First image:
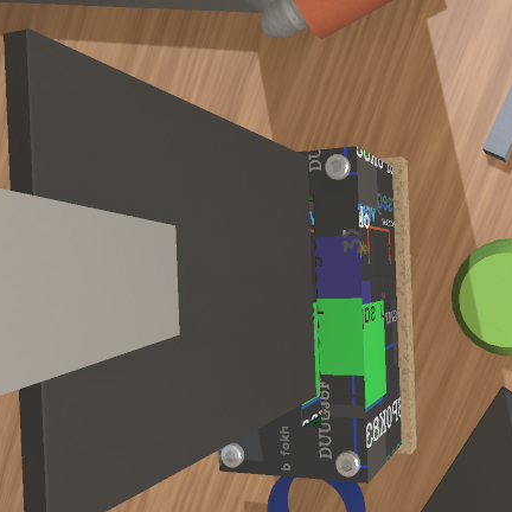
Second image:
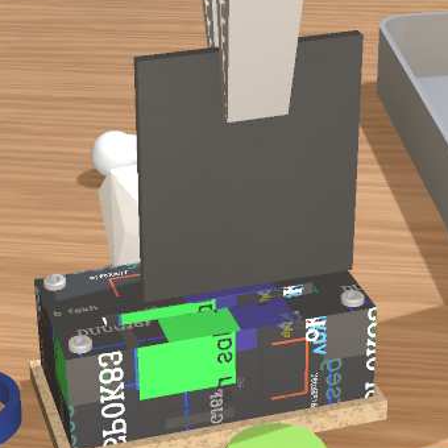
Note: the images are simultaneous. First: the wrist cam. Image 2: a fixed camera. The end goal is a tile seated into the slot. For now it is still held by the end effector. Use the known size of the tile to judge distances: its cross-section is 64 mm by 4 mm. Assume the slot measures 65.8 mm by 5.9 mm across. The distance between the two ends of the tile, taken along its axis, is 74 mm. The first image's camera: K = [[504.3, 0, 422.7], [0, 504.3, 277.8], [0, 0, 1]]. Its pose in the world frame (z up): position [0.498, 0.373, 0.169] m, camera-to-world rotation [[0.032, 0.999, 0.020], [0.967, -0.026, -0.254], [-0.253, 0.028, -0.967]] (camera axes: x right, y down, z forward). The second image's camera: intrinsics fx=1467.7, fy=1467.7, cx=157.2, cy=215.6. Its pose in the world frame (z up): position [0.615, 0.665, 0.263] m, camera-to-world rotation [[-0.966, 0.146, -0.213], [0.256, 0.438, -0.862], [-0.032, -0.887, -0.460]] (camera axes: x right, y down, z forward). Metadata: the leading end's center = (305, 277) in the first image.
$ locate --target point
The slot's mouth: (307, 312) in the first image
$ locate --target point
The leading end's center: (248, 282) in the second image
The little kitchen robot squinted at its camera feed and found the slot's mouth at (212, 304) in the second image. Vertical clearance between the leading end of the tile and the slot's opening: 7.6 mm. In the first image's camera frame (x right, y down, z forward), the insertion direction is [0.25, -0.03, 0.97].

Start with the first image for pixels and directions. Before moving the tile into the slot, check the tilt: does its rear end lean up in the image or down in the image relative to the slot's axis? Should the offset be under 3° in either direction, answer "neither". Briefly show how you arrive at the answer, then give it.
Leading end at (305, 277)
30 mm back along its center line: (238, 279)
If it were straight, that would be at (237, 280)
The difference has a component of 1.1 px up in the image
At about 4.75 px/mm, that's 1.1 / 4.75 = 0.2 mm
Its rear end leans asin(0.2 / 30) = 0° that way
Final answer: neither

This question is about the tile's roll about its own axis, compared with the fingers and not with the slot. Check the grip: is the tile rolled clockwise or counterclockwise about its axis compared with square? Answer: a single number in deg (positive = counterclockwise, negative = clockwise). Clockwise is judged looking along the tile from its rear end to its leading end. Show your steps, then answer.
Across its leading end, its midline runs from (301, 157) to (309, 396)
Square in the fingers, that would run from (302, 157) to (308, 396)
So it's rolled about 1° counterclockwise
Final answer: 1

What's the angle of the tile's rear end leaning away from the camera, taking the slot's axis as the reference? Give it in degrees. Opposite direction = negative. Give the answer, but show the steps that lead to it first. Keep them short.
Leading end at (305, 277)
30 mm back along its center line: (238, 279)
If it were straight, that would be at (237, 280)
The difference has a component of 1.3 px towards the camera
At about 4.15 px/mm, that's 1.3 / 4.15 = 0.3 mm
Its rear end leans asin(0.3 / 30) = 1° that way, so its leading end points away from the camera
Final answer: -1

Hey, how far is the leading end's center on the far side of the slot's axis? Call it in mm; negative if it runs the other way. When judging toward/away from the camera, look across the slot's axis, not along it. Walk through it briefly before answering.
The first image: leading end at (305, 277), slot at (307, 312)
The second image: leading end at (248, 282), slot at (212, 304)
Let g be the gap along the axis, d the offset away from the first image's camera, and s the offset downward in the first image
s ≈ -9.6 mm
In the first image it looks -1.2 mm out along the axis: 0.47 g + 0.88 d + 0.06 s = -1.2
In the second image it looks 6.1 mm out along the axis: 0.86 g + 0.48 d - 0.19 s = 6.1
Solving: g = 7.6 mm, d = -4.8 mm
Final answer: -4.8

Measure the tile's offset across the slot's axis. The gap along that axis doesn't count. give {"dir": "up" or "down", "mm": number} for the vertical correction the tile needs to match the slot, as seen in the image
{"dir": "down", "mm": 9.6}

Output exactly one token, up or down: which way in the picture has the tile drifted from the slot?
up
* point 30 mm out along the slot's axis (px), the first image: (244, 324)
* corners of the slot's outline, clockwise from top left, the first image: (293, 197), (312, 195), (320, 427), (302, 426)
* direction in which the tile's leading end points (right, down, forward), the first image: [0.24, -0.02, 0.97]
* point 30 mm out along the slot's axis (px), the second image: (210, 214)
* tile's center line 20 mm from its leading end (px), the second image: (248, 222)
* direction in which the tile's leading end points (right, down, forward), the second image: [0.02, 0.88, 0.47]
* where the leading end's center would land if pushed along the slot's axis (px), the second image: (248, 305)
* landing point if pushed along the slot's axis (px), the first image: (318, 276)
